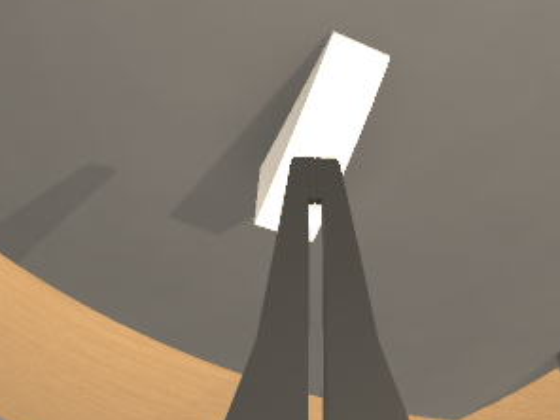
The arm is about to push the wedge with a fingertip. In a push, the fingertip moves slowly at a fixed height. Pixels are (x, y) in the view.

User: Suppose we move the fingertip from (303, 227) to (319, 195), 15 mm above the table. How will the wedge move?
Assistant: It slides along with almost no turn.
